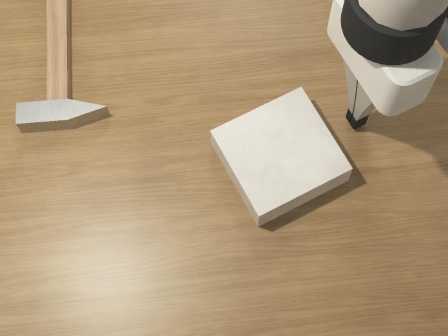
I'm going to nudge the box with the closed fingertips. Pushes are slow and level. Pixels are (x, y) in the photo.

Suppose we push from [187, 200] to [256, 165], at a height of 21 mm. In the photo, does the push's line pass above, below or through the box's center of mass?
Through it

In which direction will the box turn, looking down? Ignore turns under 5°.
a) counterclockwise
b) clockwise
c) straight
c
